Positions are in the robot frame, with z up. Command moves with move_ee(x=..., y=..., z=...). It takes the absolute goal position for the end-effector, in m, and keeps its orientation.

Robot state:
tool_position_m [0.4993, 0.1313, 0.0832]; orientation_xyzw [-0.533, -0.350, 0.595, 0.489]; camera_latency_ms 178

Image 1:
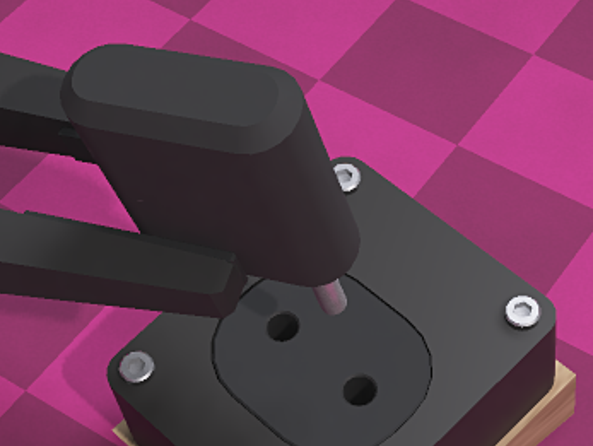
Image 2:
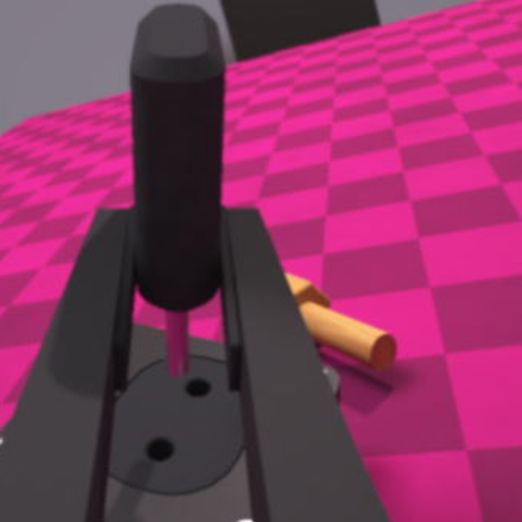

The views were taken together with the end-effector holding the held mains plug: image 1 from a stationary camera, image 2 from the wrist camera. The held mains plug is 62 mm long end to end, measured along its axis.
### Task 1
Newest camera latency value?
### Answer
178 ms
